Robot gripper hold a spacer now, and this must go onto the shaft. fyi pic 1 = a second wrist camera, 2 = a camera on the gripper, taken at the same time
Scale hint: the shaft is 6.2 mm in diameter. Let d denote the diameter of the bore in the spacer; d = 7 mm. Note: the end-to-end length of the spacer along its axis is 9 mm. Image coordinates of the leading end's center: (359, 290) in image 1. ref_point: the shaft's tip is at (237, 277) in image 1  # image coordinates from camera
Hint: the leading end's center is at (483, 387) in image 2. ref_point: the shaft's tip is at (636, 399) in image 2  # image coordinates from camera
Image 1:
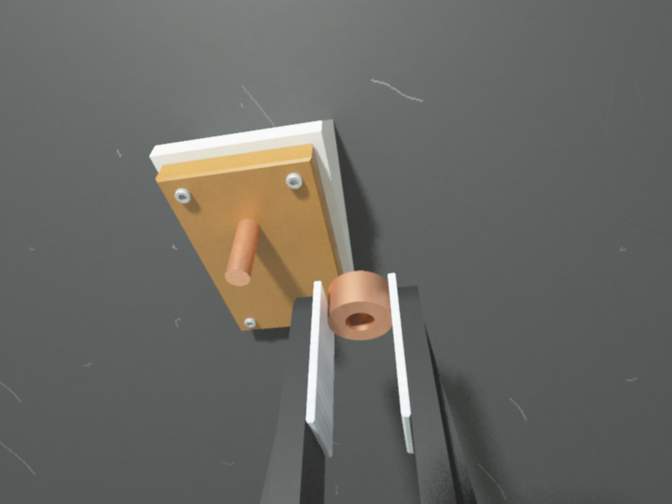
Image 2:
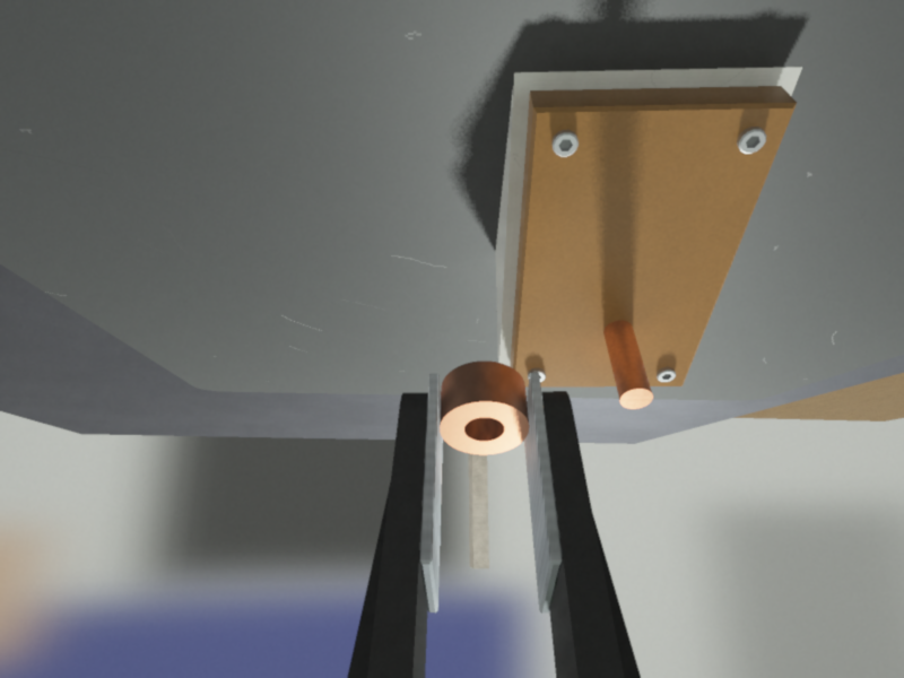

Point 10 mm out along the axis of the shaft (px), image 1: (230, 310)
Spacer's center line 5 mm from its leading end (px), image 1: (359, 307)
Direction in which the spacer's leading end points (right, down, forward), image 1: [0.01, -0.72, 0.70]
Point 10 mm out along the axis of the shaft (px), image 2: (647, 442)
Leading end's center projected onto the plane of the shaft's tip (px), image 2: (482, 377)
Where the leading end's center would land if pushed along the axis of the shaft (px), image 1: (359, 283)

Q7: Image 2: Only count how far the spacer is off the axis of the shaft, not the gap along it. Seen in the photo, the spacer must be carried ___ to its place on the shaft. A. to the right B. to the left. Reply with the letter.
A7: A

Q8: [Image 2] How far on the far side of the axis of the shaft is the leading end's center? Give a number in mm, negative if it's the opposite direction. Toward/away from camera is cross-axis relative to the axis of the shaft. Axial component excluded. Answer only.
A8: -12.6

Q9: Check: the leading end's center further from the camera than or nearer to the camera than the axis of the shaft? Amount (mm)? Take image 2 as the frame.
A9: 12.6 mm nearer

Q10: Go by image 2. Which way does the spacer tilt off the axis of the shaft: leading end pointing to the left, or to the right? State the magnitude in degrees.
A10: 0°
